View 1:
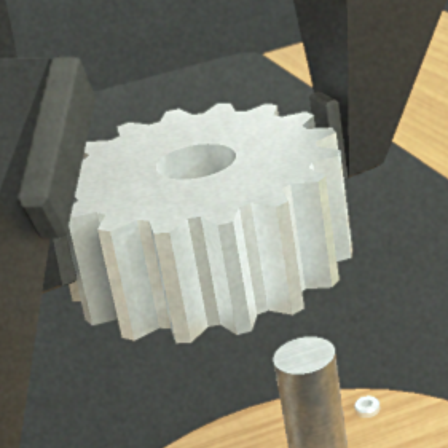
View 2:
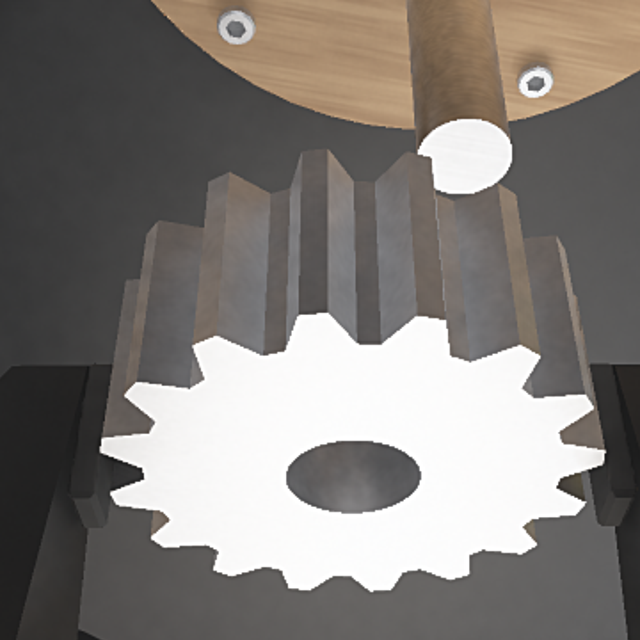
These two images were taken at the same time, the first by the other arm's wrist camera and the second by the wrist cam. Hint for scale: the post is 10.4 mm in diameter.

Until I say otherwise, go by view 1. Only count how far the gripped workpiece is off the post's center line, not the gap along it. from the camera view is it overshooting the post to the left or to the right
to the left

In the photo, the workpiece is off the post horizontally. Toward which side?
The left side

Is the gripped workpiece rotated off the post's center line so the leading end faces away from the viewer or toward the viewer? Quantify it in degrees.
0°

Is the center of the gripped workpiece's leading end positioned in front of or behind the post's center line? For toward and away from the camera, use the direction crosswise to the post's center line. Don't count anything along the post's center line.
In front

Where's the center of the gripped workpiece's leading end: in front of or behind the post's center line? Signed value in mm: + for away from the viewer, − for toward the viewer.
-5.1
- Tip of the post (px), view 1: x=304, y=355
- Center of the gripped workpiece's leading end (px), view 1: x=214, y=261
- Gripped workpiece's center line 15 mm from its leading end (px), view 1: x=198, y=176
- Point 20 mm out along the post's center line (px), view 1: x=288, y=254
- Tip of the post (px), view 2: x=464, y=157
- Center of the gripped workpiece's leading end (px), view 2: x=350, y=325
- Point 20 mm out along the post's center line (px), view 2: x=479, y=293
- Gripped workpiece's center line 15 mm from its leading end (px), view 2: x=352, y=454
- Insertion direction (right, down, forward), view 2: [-0.01, -0.82, 0.58]
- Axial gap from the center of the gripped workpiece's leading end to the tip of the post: 24.0 mm
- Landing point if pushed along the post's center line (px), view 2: x=348, y=159
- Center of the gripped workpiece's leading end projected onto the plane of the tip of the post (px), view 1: x=237, y=386
